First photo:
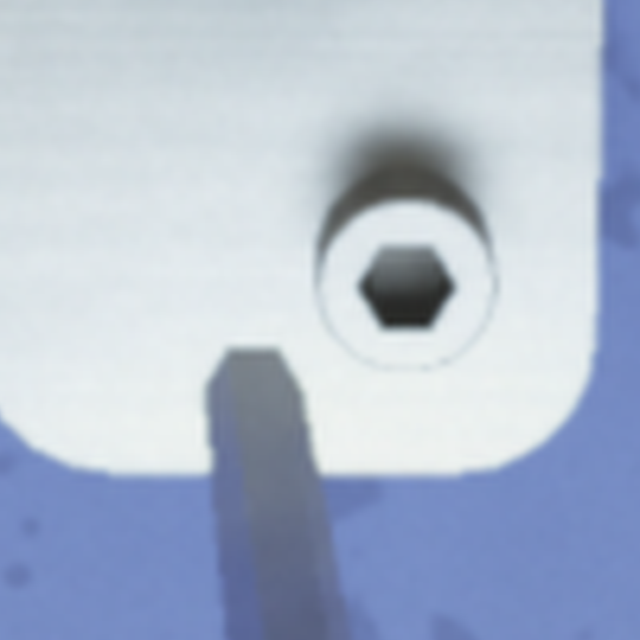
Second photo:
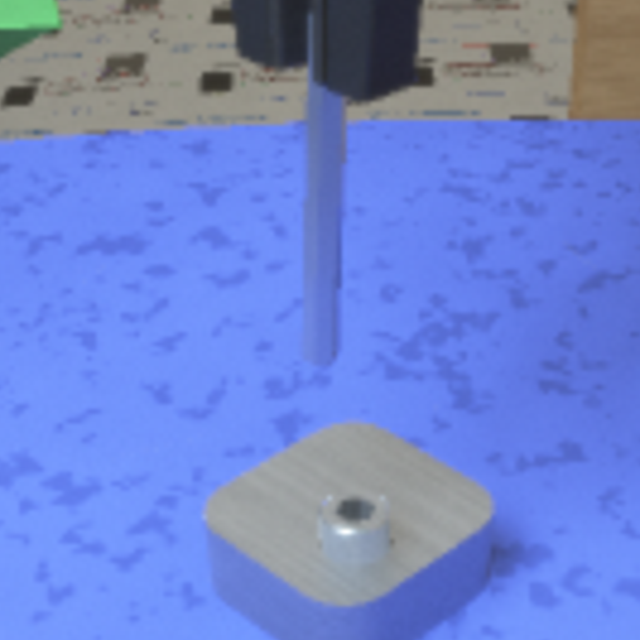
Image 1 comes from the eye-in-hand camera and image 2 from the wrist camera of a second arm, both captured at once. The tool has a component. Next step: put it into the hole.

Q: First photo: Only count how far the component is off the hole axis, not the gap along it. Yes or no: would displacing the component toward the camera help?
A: No
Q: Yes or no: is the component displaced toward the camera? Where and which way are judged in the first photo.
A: Yes
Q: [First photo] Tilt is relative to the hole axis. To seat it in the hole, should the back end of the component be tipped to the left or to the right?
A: left
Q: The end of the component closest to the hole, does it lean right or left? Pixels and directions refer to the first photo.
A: It leans left.
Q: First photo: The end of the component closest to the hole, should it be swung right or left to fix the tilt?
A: It should be swung right.
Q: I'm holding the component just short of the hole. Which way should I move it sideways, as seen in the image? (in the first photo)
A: Right.
